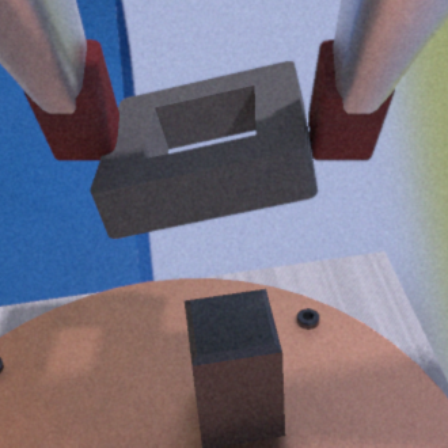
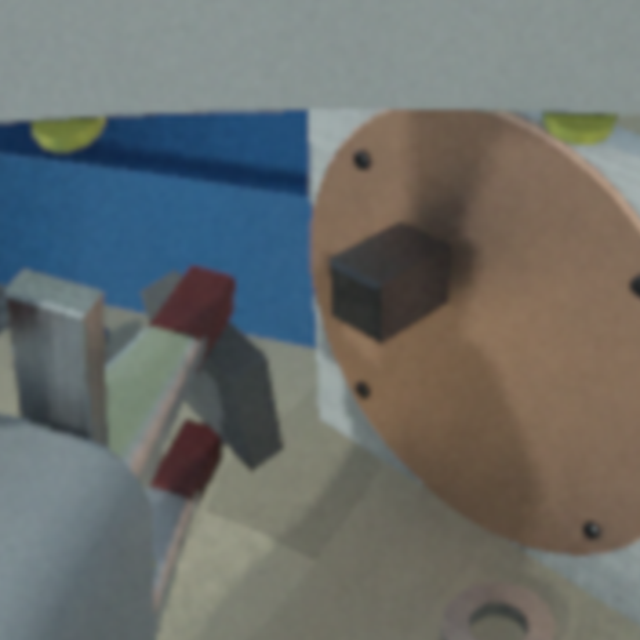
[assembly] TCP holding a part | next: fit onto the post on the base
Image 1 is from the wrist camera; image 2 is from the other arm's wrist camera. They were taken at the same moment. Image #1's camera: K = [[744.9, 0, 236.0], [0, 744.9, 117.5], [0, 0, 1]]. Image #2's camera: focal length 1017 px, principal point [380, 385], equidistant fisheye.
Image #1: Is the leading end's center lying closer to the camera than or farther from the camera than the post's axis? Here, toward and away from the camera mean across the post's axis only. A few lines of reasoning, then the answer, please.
Image #1: leading end at [215, 164], post at [230, 320]
Image #2: leading end at [229, 360], post at [351, 303]
Let g be the gap along the axis, d the offset away from image #1's camera, and s the offset to the right in image #1
s ≈ -0.4 mm
In image #1 it looks 26.0 mm out along the axis: 0.69 g + 0.72 d = 26.0
In image #2 it looks -2.4 mm across the axis (down is positive): -0.75 d - 0.66 s = -2.4
Solving: g = 34.0 mm, d = 3.6 mm
So: farther
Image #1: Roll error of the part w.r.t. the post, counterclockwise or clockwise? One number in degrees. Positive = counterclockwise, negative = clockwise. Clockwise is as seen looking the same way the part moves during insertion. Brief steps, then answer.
Across its leading end, its midline runs from [122, 184] to [310, 144]
Matched to the post, that would run from [121, 191] to [308, 137]
So it's rolled about 8° clockwise
So: -8
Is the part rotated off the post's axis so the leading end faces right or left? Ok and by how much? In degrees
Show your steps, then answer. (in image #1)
Leading end at [215, 164]
10 mm back along its center line: [199, 114]
If it were straight, that would be at [211, 114]
The difference has a component of 11.3 px left
At about 6.05 px/mm, that's 11.3 / 6.05 = 1.9 mm
Its rear end leans asin(1.9 / 10) = 11° that way, so its leading end points right
So: 11 deg right
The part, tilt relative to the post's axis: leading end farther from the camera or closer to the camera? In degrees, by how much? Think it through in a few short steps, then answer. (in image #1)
Leading end at [215, 164]
10 mm back along its center line: [199, 114]
If it were straight, that would be at [211, 114]
The difference has a component of 2.5 px farther from the camera
At about 3.06 px/mm, that's 2.5 / 3.06 = 0.8 mm
Its rear end leans asin(0.8 / 10) = 5° that way, so its leading end points closer to the camera
So: 5 deg closer
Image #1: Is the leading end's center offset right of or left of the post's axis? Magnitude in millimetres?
0.4 mm left
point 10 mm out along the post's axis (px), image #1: [227, 281]
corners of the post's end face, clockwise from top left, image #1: [190, 299], [261, 289], [274, 343], [197, 355]
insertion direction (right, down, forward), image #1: [0.06, 0.86, 0.51]
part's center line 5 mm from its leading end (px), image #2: [211, 373]
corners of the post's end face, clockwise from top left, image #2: [329, 265], [374, 289], [374, 340], [330, 316]
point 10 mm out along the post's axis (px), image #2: [320, 321]
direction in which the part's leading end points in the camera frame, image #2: [0.75, -0.54, 0.39]
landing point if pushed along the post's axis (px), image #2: [340, 297]
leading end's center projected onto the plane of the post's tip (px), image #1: [227, 307]
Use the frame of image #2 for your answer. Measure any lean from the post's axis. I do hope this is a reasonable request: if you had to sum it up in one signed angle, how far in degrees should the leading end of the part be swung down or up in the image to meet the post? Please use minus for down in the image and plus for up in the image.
-4°
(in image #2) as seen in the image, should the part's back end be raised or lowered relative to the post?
it should be raised.
